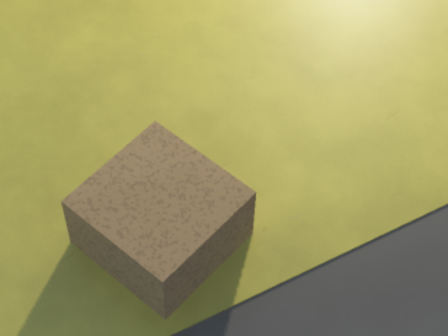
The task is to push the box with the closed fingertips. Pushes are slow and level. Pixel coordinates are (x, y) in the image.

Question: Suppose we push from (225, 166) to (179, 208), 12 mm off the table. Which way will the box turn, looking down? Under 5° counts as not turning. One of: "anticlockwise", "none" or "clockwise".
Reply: none
